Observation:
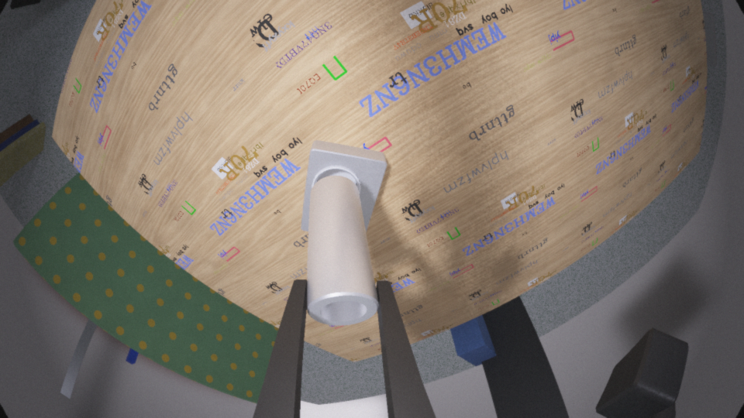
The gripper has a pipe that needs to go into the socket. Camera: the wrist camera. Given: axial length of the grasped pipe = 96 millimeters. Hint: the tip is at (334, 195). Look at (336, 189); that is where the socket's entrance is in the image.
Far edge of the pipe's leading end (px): (333, 213)

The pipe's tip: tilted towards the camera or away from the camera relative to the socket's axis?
Towards

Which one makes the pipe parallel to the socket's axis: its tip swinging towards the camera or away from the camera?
Away
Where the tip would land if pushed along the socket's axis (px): (336, 173)

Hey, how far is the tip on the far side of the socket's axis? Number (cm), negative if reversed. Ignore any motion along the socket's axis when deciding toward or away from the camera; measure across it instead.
-1.6
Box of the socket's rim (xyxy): [315, 170, 357, 206]

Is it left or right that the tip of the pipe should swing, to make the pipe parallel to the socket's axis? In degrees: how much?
Right, 5°

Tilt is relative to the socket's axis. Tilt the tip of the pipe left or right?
Right
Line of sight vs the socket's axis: 32°
